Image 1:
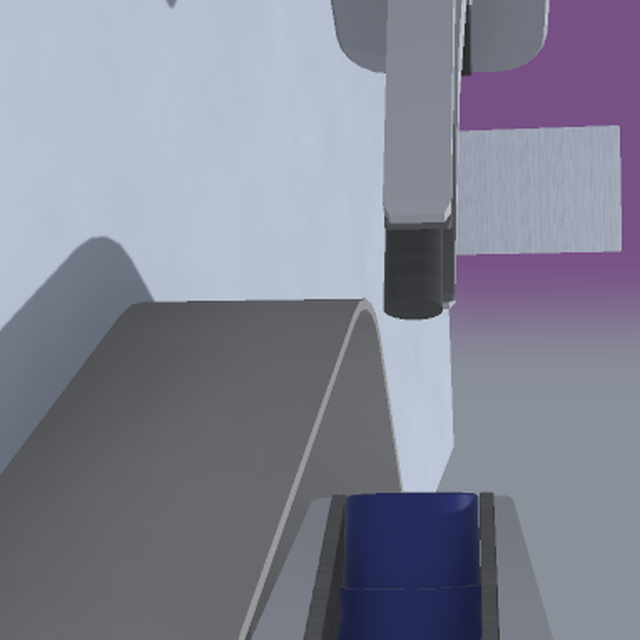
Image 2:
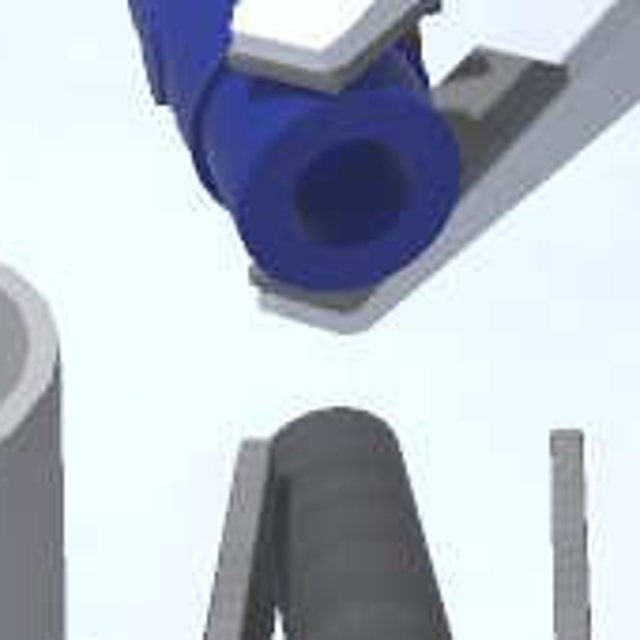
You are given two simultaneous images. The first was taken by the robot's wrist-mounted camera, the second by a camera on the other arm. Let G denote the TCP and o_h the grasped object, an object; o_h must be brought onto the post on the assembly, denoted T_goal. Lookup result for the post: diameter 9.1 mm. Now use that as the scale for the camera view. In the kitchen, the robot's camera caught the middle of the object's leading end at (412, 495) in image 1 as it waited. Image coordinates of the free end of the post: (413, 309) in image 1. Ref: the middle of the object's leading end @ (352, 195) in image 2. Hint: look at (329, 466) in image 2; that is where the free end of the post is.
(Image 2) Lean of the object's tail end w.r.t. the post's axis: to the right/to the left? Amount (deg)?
left, 7°
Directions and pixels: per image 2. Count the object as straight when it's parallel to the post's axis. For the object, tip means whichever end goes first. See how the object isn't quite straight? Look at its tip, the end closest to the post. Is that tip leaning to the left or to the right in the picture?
Right
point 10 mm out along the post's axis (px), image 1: (412, 373)
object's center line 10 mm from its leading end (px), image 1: (412, 575)
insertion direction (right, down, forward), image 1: [-0.01, -0.91, 0.42]
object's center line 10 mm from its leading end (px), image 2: (316, 128)
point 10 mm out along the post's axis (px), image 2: (307, 367)
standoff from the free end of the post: 2.8 cm
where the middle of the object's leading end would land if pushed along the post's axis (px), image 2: (424, 441)
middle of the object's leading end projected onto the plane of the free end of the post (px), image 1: (414, 295)
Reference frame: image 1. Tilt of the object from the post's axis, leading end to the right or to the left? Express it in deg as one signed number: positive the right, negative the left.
-1
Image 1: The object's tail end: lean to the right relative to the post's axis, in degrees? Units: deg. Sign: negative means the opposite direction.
1
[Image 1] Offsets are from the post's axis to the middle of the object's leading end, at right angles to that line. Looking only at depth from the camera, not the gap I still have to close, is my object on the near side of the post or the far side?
It's on the near side.
